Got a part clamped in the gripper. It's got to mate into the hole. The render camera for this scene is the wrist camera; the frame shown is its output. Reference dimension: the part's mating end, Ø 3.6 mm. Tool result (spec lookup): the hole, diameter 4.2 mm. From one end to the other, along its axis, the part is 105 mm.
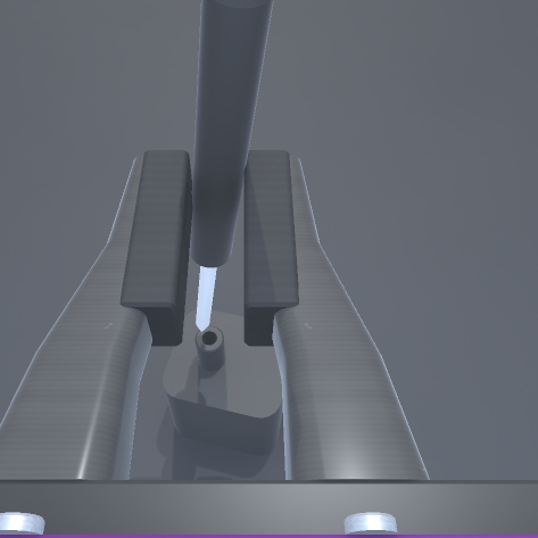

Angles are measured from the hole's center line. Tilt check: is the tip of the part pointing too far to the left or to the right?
left
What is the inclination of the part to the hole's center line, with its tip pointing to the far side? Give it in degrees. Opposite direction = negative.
+6
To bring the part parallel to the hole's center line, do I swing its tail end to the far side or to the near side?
far side
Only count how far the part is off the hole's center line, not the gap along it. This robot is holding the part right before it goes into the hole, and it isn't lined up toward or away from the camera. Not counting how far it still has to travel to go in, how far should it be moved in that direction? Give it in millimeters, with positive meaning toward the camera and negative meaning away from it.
+1.3 mm
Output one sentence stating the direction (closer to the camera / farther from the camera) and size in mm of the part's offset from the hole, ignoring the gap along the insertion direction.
The part is 1.3 mm farther from the camera.
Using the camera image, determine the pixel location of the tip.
(201,330)
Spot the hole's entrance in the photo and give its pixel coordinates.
(209,338)
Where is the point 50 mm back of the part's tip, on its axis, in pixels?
(212,227)
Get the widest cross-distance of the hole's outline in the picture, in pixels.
15 px
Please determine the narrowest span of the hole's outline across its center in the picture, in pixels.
14 px
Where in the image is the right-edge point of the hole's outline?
(217,337)
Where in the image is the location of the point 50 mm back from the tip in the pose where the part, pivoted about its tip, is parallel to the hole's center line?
(185,209)
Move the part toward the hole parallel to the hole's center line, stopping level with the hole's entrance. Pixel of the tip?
(202,335)
